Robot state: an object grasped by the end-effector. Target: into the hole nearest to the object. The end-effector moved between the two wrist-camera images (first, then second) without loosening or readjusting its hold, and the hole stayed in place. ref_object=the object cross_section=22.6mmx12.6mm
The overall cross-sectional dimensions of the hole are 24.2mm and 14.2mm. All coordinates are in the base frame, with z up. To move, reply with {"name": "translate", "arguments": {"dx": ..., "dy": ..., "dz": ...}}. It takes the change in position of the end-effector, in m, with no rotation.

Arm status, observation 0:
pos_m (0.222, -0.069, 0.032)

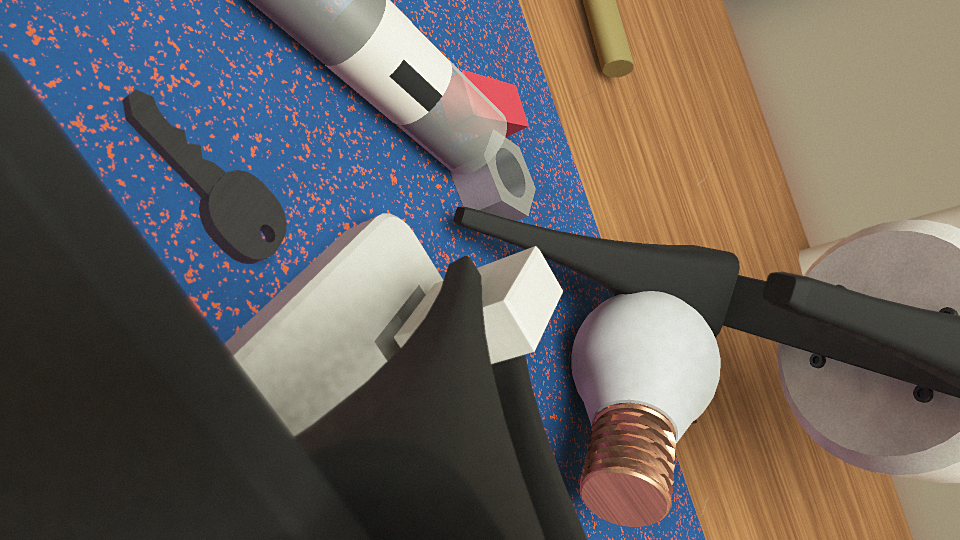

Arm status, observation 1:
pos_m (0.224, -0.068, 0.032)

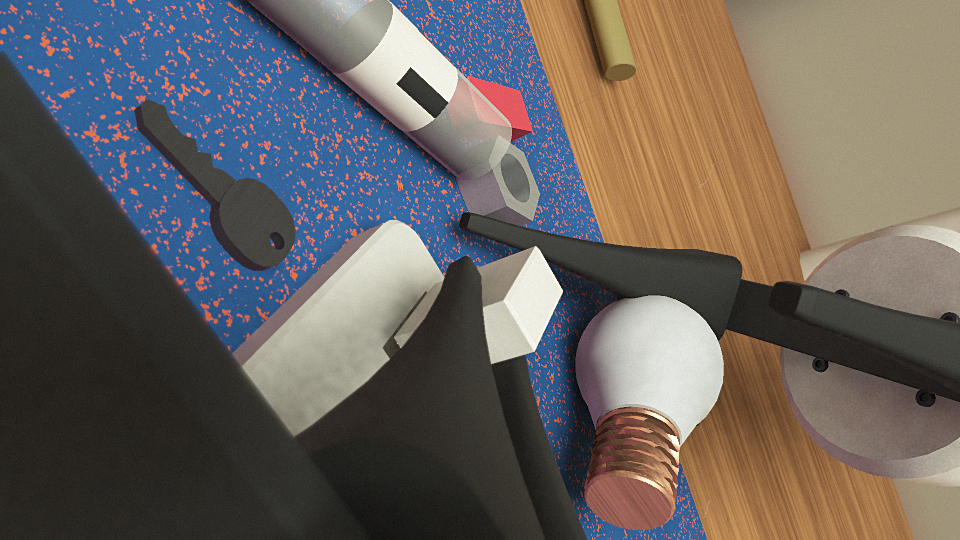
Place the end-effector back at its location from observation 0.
{"name": "translate", "arguments": {"dx": -0.002, "dy": -0.001, "dz": 0.000}}
